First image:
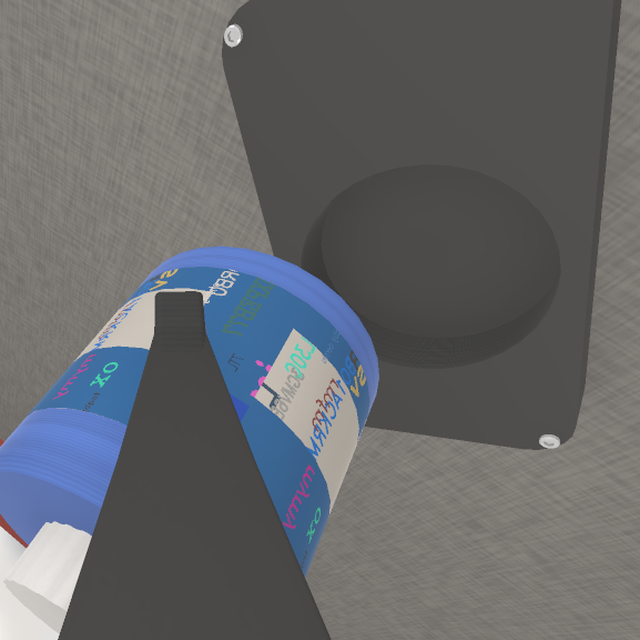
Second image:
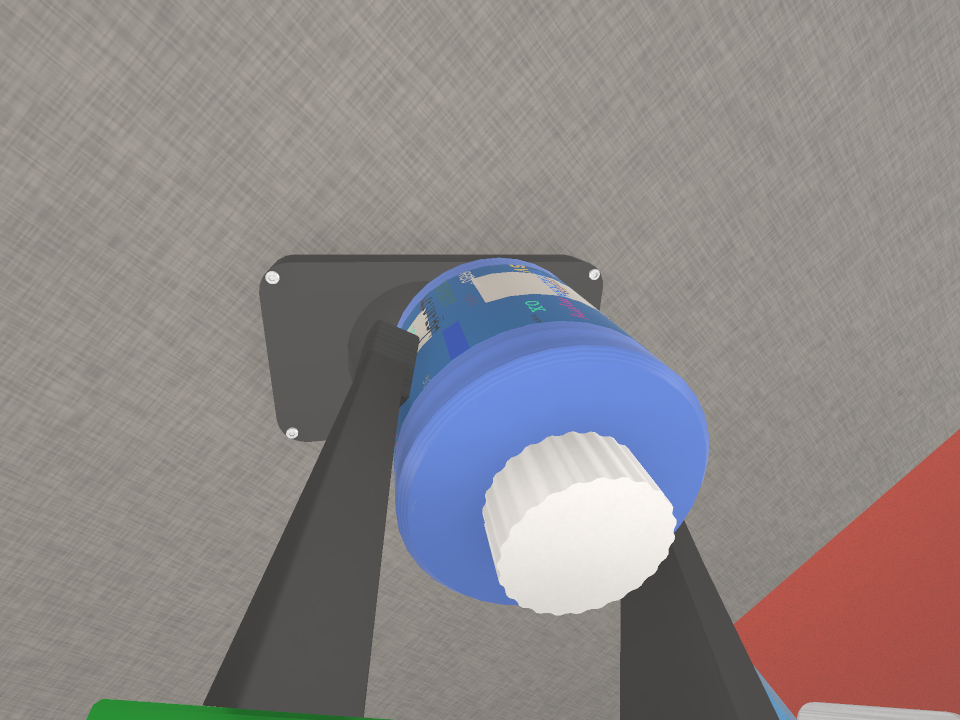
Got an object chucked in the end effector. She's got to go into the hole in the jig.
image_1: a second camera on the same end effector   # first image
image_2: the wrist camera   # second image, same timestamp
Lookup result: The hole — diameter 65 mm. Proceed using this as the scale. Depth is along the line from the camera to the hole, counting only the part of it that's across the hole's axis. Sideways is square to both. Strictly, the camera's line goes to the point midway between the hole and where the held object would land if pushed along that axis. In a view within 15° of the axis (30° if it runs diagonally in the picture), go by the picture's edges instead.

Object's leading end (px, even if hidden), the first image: (246, 352)
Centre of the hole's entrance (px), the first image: (411, 279)
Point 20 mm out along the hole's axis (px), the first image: (388, 319)
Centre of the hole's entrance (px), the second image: (425, 355)
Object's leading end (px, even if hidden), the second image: (491, 354)
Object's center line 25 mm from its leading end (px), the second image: (511, 394)
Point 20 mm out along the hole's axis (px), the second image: (432, 374)
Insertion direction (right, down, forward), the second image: [-0.24, -0.37, 0.90]
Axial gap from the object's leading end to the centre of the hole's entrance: 54.2 mm
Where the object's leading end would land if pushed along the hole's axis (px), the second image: (456, 307)
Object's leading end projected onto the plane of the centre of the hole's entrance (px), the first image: (330, 244)

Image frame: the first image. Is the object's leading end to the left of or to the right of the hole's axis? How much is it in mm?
24.8 mm left

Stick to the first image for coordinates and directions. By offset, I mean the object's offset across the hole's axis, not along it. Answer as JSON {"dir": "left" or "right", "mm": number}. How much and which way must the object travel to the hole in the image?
{"dir": "right", "mm": 24.8}

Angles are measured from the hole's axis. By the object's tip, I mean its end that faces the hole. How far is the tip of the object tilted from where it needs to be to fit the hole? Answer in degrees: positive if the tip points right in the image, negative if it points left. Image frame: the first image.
-5°

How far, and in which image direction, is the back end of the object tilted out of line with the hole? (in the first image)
5° to the right

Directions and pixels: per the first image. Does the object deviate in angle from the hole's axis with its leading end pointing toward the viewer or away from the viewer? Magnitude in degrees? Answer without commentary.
0°

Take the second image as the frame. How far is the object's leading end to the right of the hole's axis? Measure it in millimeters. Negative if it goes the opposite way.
21.4

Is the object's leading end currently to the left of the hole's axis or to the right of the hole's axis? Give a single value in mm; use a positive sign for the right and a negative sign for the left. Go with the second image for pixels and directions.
21.4
